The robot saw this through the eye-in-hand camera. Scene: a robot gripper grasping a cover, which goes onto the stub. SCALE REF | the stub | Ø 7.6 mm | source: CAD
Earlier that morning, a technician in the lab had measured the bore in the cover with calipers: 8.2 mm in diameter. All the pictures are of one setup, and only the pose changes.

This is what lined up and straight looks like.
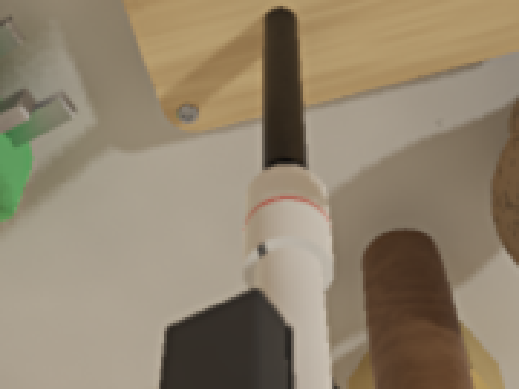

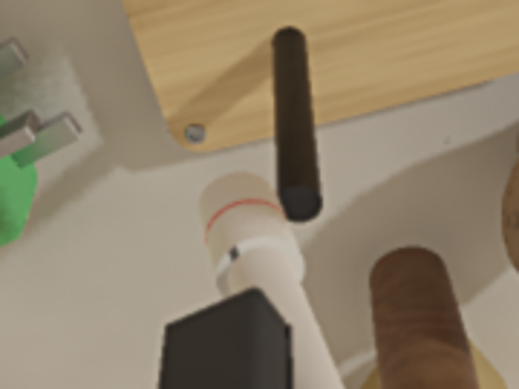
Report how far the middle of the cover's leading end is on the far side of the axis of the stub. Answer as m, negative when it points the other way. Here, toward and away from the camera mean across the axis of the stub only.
-0.0015
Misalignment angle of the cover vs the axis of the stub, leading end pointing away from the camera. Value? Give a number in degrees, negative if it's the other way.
2
